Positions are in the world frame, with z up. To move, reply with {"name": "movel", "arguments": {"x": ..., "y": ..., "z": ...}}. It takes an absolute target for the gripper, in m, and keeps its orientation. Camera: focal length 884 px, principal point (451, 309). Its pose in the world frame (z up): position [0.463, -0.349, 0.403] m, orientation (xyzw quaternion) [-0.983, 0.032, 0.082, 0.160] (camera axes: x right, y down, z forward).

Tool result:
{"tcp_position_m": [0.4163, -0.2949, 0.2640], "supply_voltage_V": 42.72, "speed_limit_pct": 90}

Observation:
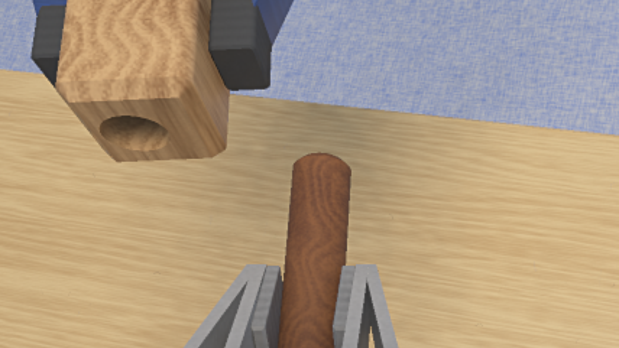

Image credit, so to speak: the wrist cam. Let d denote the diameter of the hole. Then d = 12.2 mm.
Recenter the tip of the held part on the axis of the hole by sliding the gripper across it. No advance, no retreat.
{"name": "movel", "arguments": {"x": 0.3841, "y": -0.2948, "z": 0.2736}}
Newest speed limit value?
90%
